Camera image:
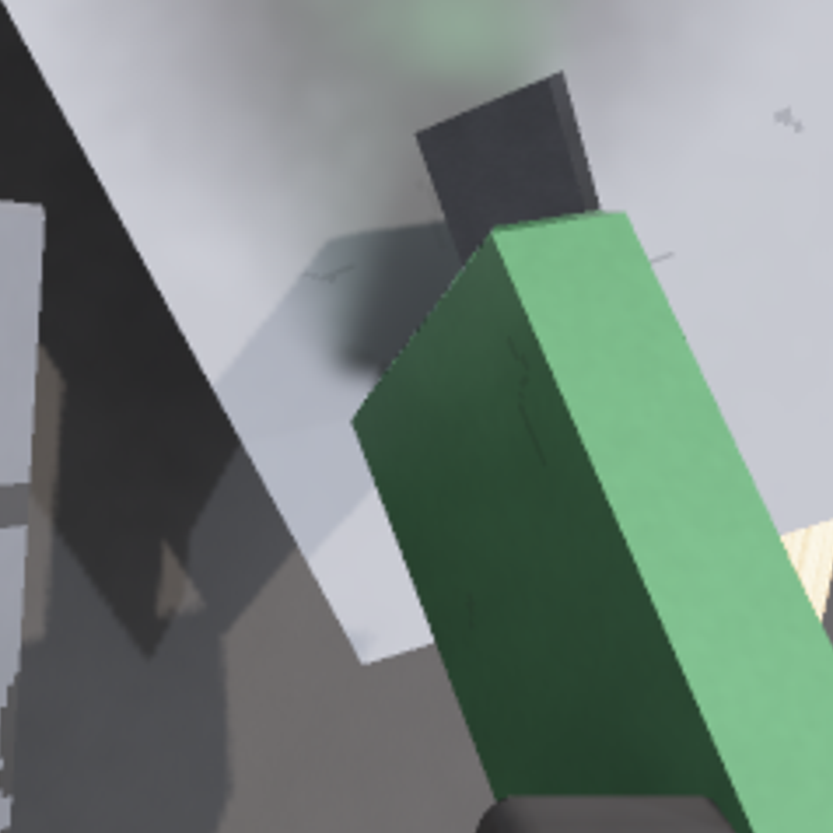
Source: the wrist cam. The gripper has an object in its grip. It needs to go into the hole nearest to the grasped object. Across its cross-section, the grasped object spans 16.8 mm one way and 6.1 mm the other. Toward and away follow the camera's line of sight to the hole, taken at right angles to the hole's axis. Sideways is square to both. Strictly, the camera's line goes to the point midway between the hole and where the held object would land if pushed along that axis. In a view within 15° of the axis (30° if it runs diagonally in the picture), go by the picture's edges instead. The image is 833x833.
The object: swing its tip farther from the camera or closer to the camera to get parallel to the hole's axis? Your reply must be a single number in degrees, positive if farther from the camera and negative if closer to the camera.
20.1

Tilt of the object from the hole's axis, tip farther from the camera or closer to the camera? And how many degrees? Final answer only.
closer, 20.1 deg

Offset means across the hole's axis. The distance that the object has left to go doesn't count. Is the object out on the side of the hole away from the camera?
Yes

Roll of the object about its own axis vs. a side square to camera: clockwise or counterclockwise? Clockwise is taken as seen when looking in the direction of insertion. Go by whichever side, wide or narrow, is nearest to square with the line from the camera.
clockwise

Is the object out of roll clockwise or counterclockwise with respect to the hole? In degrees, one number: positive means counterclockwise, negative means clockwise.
-31.1

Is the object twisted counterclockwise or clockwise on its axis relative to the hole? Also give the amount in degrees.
clockwise, 31.1 deg

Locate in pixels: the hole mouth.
(529, 233)

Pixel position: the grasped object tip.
(470, 313)

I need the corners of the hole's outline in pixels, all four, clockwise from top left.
(414, 133), (562, 70), (632, 323), (500, 370)

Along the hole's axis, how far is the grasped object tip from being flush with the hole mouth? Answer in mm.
3 mm

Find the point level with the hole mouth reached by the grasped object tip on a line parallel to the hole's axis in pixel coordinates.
(454, 274)
